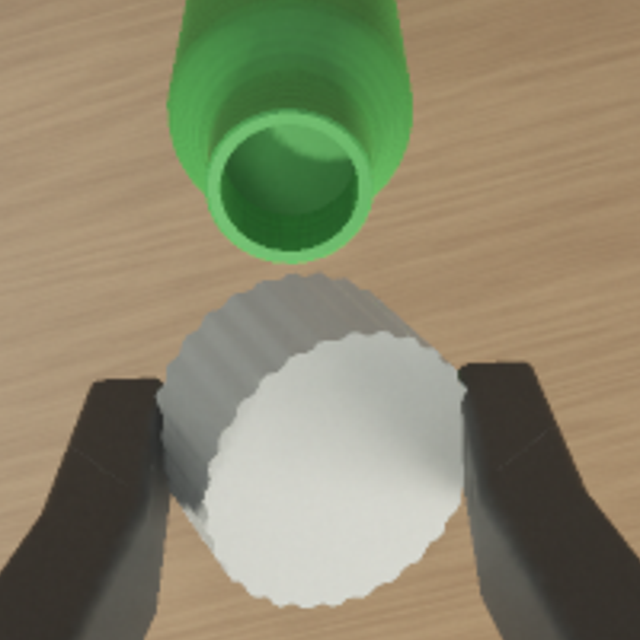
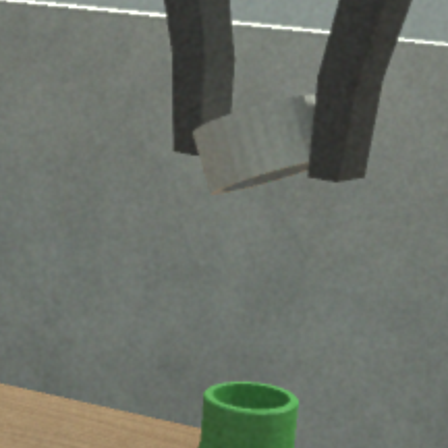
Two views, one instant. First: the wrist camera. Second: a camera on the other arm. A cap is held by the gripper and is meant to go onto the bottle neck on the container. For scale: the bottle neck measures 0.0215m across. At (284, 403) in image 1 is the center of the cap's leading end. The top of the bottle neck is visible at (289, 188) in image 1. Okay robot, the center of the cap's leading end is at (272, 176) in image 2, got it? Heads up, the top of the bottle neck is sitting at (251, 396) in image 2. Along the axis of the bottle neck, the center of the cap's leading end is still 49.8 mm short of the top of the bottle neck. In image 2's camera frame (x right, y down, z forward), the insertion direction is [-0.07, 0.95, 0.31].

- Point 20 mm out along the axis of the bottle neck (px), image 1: (288, 261)
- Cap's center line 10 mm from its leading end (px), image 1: (328, 453)
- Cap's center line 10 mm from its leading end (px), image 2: (260, 131)
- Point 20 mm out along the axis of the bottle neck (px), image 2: (258, 310)
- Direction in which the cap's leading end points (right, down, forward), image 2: [0.27, 0.96, 0.05]
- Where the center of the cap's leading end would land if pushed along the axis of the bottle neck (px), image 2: (253, 396)
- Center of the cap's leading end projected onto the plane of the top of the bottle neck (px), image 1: (286, 191)

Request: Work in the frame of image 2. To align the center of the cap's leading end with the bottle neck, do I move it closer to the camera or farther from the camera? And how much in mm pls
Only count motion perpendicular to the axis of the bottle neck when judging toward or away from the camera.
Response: 0 mm

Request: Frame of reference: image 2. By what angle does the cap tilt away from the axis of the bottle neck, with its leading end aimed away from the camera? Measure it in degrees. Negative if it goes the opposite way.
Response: -14

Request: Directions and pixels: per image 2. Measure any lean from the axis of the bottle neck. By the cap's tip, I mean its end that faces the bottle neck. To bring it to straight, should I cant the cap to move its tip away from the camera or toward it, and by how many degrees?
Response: Tip away from the camera, 14°

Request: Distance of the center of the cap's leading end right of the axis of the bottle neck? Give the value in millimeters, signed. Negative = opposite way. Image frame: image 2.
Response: 1

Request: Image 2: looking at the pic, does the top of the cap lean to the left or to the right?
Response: left
